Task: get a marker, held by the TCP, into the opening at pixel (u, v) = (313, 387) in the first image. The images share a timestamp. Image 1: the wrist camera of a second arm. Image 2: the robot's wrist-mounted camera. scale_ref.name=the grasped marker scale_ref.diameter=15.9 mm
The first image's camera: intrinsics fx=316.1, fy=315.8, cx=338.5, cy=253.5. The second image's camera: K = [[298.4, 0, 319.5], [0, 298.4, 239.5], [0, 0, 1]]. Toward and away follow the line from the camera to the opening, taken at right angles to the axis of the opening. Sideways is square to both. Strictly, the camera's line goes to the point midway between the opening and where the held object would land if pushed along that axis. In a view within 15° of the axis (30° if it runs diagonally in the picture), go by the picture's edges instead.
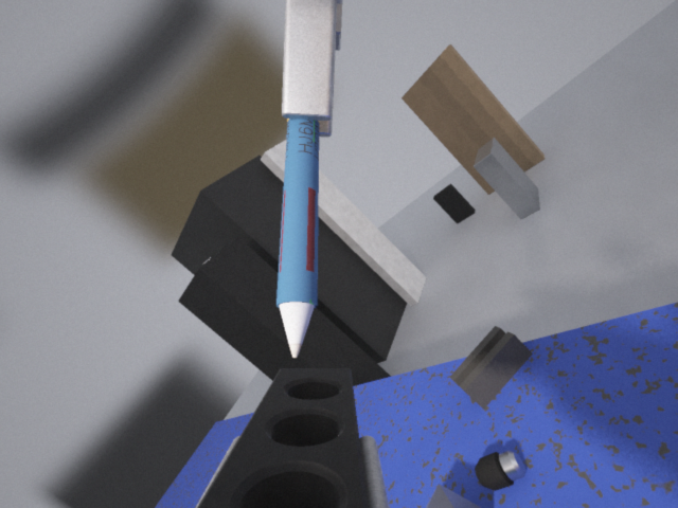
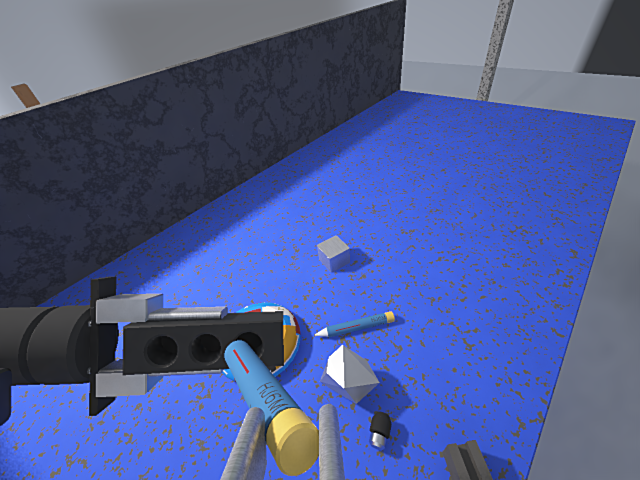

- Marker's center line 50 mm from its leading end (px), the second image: (248, 370)
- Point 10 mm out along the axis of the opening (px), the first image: (313, 361)
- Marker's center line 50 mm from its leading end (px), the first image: (299, 235)
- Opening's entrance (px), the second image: (248, 346)
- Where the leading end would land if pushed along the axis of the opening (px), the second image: (235, 338)
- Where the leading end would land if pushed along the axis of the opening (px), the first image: (294, 396)
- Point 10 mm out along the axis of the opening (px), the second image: (246, 351)
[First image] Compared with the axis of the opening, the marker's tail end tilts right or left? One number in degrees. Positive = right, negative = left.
1
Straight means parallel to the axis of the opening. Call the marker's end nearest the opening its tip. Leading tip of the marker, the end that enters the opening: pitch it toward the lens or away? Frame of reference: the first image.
Away
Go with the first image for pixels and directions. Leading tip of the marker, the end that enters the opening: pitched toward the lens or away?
Toward the lens
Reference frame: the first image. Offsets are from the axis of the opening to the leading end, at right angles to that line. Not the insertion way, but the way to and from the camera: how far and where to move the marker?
8.3 mm farther from the camera
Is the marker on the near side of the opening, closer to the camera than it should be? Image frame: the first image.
Yes
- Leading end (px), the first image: (295, 357)
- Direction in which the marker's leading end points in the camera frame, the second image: [-0.44, 0.04, 0.90]
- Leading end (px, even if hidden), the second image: (232, 345)
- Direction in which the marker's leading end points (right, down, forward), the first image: [0.01, 0.93, -0.38]
